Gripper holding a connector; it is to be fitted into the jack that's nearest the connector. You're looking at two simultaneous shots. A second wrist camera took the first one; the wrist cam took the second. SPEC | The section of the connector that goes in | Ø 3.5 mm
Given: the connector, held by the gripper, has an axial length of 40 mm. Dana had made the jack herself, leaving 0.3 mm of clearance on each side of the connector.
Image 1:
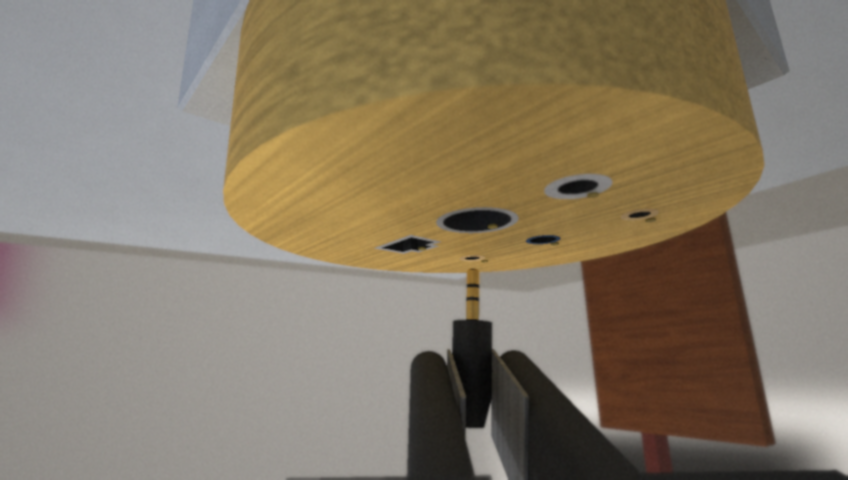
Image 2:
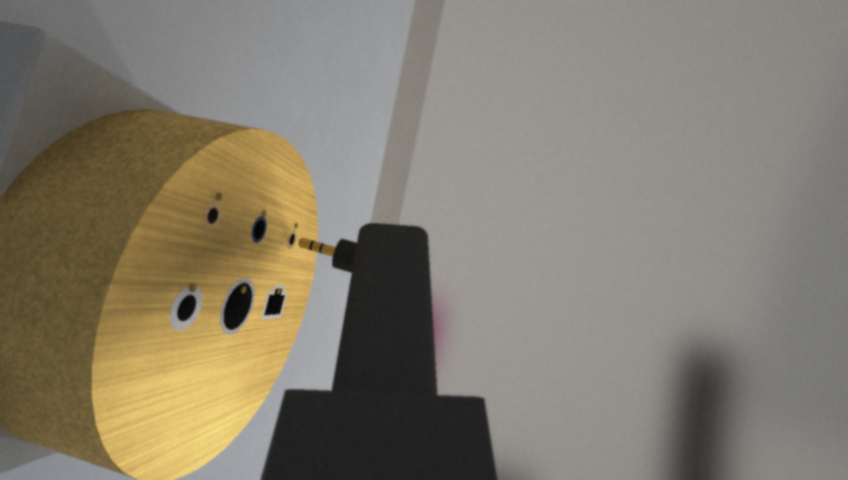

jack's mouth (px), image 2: (292, 239)
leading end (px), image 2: (300, 242)
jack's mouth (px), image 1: (472, 258)
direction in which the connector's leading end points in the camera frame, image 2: [-0.96, -0.27, 0.12]
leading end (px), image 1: (473, 269)
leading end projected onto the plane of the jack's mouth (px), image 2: (291, 240)
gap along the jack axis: 3.2 mm
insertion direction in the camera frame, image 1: [-0.02, -0.96, 0.27]
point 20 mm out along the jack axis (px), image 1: (476, 332)
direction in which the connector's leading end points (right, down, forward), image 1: [0.05, -0.96, 0.28]
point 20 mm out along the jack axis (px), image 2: (346, 252)
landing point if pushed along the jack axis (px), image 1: (472, 257)

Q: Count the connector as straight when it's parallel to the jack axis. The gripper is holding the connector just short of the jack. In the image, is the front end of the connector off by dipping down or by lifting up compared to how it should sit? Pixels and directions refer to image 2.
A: up

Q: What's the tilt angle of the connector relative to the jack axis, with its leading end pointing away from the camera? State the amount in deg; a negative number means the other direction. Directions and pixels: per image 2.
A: -2

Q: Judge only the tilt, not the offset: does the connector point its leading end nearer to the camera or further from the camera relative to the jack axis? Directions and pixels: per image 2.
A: nearer
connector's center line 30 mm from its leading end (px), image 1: (471, 385)
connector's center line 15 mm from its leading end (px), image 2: (341, 253)
